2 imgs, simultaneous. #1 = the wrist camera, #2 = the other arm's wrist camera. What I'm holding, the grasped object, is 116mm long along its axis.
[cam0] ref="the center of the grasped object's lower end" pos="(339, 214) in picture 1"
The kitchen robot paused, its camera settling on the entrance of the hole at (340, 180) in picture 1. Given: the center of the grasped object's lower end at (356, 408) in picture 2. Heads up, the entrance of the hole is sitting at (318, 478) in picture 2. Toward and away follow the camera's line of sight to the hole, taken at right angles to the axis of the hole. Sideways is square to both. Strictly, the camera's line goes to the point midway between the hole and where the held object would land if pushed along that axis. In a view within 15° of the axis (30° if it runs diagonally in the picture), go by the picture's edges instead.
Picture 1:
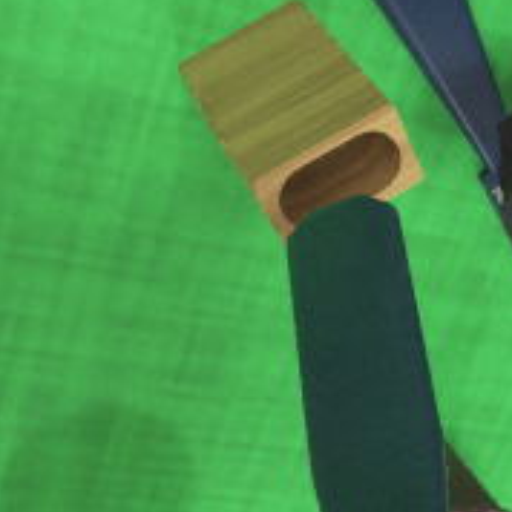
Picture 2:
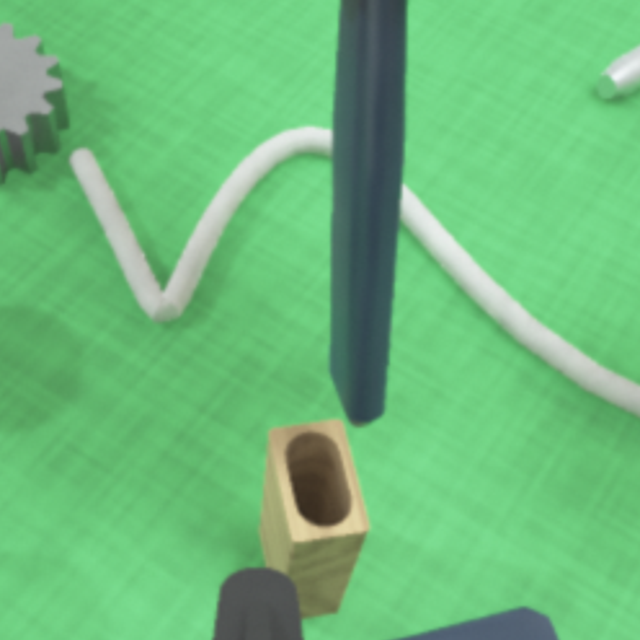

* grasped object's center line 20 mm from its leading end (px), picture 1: (354, 312)
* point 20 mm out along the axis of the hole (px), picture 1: (389, 246)
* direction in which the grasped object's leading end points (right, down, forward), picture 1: [-0.13, -0.74, 0.66]
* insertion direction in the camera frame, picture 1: [-0.37, -0.60, 0.71]
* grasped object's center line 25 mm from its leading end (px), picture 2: (361, 275)
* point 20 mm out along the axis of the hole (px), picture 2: (331, 418)
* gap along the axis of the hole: 16 mm
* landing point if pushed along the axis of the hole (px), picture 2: (343, 456)
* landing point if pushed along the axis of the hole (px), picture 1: (303, 163)
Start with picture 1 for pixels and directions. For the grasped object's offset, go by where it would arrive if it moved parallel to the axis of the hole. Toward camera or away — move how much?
6 mm away from the camera.
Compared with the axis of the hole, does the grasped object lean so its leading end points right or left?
right
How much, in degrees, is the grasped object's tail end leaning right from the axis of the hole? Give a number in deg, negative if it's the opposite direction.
-16
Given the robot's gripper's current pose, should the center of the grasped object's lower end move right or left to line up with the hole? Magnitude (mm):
right, 3 mm
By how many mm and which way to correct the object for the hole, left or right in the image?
3 mm right
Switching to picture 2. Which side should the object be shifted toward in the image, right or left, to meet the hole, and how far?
Left, 4 mm
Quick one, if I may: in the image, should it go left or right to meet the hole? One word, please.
left
